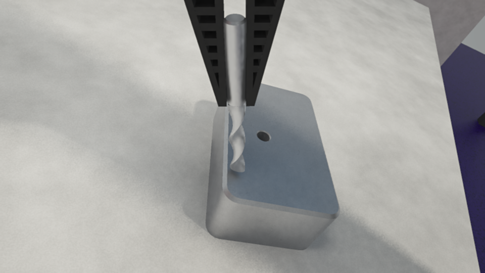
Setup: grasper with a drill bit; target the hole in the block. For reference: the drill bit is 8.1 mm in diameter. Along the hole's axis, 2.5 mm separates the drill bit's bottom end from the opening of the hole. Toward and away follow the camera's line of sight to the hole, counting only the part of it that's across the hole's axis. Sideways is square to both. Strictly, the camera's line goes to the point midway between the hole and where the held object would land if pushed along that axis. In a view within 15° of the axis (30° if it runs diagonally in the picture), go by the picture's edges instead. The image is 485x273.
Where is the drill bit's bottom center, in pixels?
[237, 169]
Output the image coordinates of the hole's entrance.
[263, 135]
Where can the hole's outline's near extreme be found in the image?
[261, 139]
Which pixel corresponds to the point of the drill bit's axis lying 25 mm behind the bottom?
[236, 135]
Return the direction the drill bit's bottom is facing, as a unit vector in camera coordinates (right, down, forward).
[0.00, 0.70, 0.71]
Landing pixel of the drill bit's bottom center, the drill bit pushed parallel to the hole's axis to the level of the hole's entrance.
[236, 171]
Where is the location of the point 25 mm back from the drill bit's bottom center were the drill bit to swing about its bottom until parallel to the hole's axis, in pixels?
[252, 137]
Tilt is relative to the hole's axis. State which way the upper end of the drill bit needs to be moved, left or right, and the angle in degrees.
Right, 16.3 degrees
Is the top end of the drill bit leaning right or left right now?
Left
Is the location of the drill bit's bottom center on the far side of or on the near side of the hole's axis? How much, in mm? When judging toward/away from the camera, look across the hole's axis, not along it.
37.1 mm to the near side
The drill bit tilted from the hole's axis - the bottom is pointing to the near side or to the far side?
far side
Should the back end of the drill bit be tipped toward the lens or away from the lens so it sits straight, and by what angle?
Away from the lens, 7.3°
